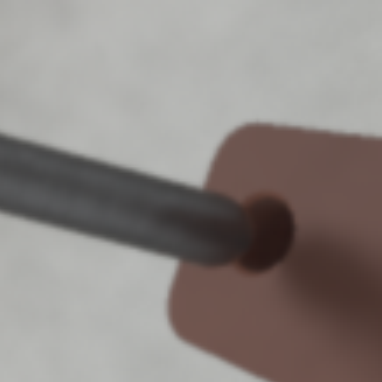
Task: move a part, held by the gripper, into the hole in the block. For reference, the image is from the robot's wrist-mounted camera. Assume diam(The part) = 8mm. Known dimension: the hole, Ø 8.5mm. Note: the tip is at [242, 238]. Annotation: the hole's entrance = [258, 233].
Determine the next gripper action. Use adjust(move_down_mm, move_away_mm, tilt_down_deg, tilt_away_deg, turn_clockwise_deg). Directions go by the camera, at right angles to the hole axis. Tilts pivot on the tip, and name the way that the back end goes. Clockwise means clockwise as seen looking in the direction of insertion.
adjust(-1.0, 2.8, -1, -3, 0)
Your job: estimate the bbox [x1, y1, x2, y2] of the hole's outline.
[227, 195, 291, 271]
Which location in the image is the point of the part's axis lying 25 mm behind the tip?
[25, 179]
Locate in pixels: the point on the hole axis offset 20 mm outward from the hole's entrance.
[98, 187]
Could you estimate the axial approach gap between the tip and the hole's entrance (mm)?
4.1 mm
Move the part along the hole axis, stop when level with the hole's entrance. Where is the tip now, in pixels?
[275, 247]
